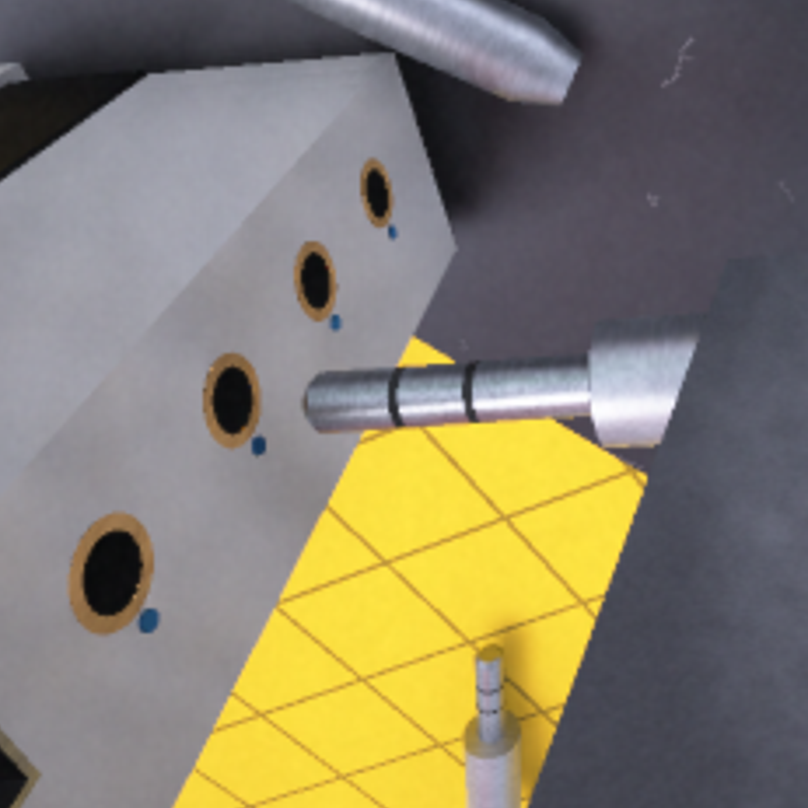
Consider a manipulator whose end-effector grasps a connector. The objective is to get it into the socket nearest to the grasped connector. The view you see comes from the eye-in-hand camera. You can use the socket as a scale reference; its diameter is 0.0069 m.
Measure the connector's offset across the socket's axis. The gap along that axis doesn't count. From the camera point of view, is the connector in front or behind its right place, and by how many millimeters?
Behind, 3 mm

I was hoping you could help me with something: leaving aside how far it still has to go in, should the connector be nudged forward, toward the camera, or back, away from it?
forward

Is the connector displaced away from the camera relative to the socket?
Yes

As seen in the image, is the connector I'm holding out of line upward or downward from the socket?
downward

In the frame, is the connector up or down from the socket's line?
It's down from the line in the frame.

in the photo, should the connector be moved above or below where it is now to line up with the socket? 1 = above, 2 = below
1
